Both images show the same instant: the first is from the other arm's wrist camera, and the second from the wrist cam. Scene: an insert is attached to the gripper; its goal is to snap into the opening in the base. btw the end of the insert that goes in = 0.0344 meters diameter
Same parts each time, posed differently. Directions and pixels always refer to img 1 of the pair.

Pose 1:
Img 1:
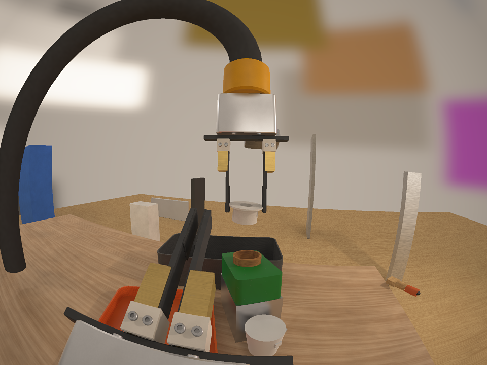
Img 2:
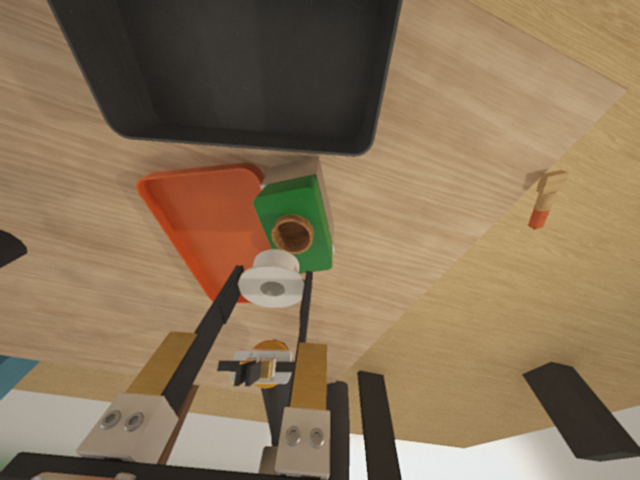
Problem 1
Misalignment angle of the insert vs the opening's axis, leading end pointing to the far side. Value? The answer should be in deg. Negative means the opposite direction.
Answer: 7

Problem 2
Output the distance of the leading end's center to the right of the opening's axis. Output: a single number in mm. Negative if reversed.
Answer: -4.1

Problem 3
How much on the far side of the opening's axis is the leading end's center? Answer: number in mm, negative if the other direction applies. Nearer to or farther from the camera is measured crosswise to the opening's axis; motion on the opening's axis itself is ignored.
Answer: 4.4

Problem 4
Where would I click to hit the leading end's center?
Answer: [244, 220]

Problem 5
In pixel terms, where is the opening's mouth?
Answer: [247, 254]

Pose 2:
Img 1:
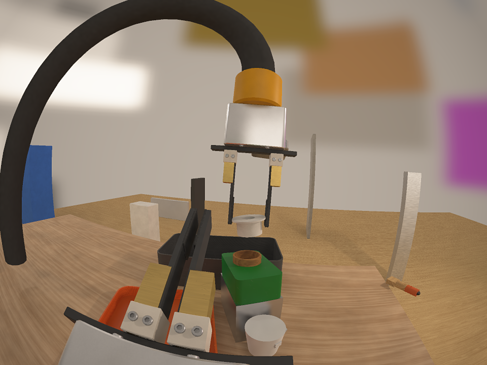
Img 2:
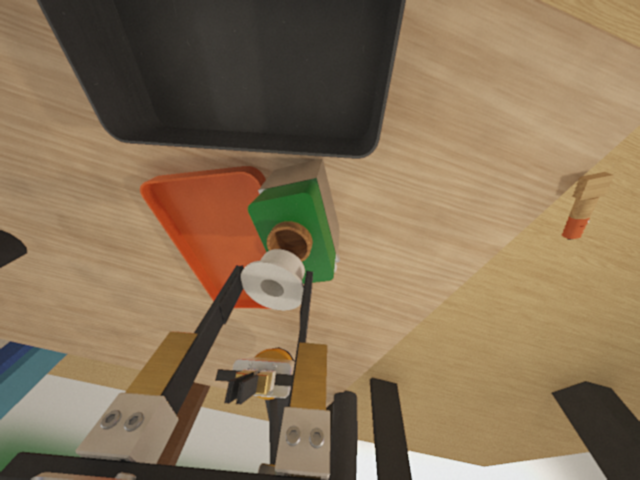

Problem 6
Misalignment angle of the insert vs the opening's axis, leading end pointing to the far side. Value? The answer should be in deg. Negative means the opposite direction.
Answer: 3

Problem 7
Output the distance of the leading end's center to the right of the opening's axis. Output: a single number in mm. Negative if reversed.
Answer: 3.4

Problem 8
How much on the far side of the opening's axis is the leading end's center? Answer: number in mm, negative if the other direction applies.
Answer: 1.9

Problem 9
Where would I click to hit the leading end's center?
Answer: [249, 233]

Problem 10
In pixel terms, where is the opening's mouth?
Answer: [247, 254]

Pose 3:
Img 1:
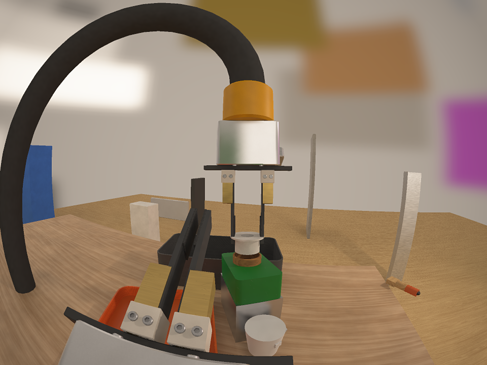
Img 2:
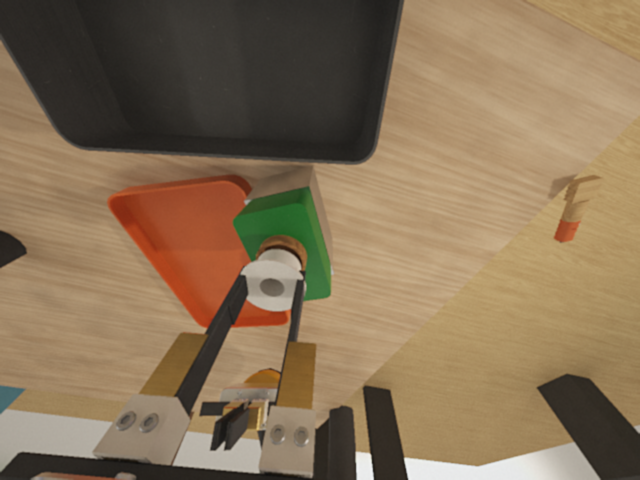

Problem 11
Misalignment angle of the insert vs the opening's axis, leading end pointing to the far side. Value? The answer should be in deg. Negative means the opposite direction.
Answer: 0

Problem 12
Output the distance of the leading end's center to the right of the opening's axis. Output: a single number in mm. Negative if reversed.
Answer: 0.0

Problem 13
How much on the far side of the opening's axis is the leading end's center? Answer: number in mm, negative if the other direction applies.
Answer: 0.0

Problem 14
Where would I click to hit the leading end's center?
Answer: [247, 250]

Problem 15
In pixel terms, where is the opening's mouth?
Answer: [247, 254]

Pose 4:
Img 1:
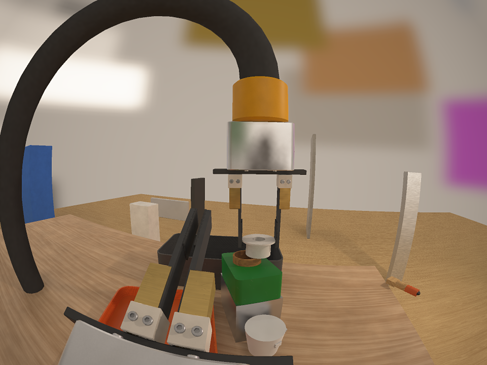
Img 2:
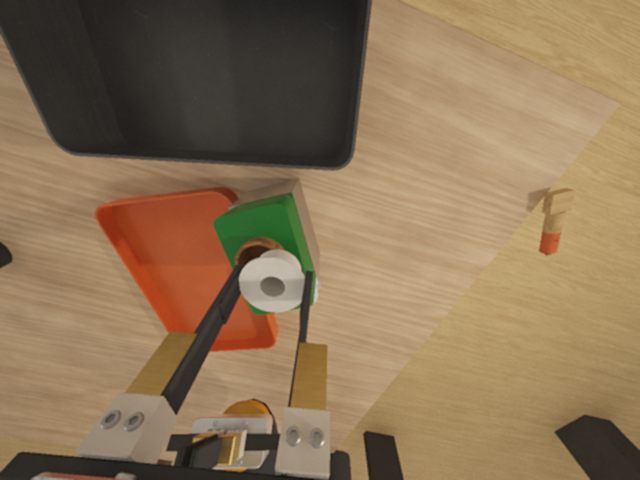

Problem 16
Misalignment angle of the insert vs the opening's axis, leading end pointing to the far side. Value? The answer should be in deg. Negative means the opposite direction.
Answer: 3

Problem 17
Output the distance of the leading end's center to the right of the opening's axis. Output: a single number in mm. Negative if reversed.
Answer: 15.3

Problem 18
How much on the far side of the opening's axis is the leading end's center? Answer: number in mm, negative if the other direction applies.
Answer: -0.3

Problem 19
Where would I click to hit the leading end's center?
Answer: [258, 253]

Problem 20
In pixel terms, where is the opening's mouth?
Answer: [247, 254]

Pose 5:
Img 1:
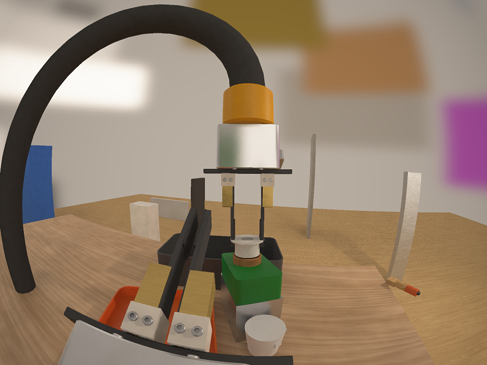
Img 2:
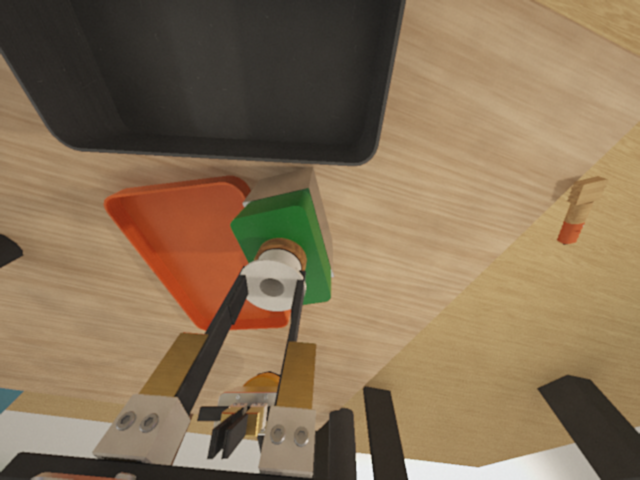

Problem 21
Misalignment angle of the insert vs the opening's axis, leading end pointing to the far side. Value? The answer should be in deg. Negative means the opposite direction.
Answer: 0

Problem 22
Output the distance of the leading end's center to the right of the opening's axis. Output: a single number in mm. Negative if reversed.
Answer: 0.0

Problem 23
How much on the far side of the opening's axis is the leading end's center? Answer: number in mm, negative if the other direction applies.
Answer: 0.1

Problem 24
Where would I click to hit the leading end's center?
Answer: [247, 253]

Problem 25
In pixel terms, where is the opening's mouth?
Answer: [247, 254]
